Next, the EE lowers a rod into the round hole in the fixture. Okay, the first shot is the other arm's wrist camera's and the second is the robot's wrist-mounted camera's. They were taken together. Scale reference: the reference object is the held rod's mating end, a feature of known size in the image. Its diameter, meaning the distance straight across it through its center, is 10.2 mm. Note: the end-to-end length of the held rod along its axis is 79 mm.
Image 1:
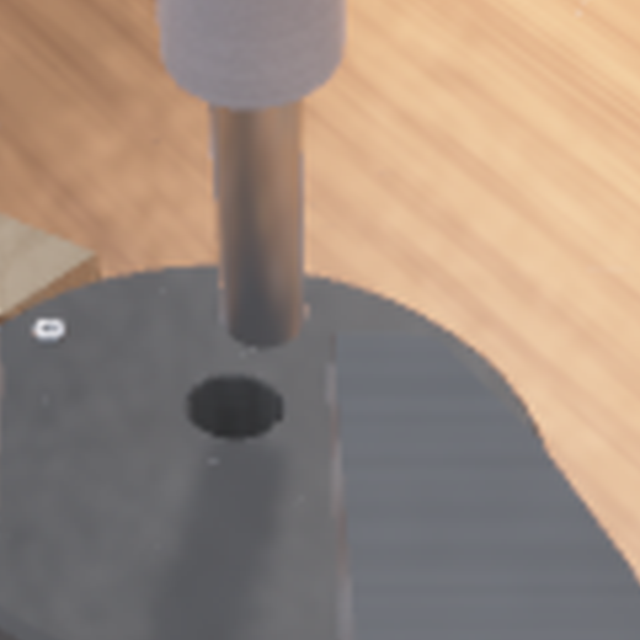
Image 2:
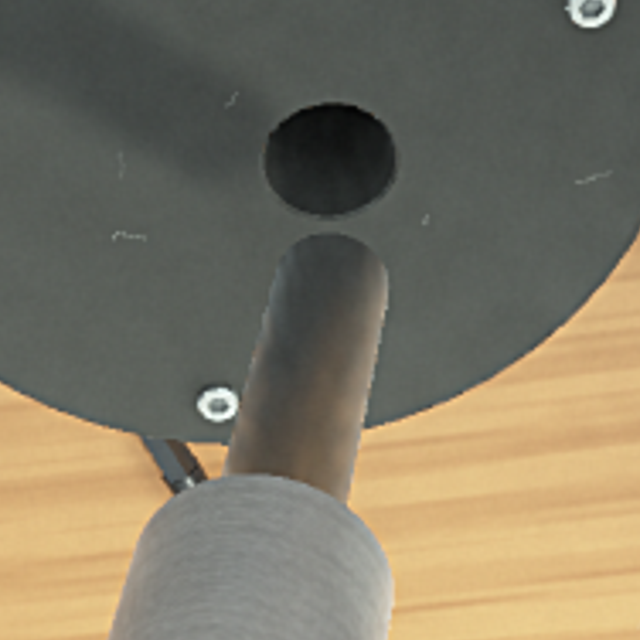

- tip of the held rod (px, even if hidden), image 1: [263, 319]
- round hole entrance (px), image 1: [234, 405]
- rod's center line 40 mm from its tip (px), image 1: [254, 81]
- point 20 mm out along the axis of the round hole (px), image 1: [240, 277]
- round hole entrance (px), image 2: [329, 163]
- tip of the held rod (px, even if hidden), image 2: [332, 281]
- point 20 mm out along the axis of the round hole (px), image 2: [337, 303]
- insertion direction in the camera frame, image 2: [0.00, -0.78, 0.63]
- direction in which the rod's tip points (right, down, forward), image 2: [0.15, -0.67, 0.73]
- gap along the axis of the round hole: 12.7 mm
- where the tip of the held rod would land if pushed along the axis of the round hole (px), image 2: [327, 194]
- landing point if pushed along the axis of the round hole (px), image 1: [259, 399]
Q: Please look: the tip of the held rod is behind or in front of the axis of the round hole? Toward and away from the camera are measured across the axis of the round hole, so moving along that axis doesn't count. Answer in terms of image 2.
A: behind
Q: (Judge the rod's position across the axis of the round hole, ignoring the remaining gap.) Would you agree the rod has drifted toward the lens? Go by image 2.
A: No
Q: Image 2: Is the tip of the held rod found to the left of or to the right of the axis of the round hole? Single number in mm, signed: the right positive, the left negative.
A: -0.3
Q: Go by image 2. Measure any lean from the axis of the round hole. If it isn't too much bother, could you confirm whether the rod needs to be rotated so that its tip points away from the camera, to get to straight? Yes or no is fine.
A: No
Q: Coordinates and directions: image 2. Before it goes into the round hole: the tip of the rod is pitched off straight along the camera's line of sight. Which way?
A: Away from the lens
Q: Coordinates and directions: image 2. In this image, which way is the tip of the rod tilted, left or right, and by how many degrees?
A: Right, 8 degrees
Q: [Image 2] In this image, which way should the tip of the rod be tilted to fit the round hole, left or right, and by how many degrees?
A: Left, 8 degrees
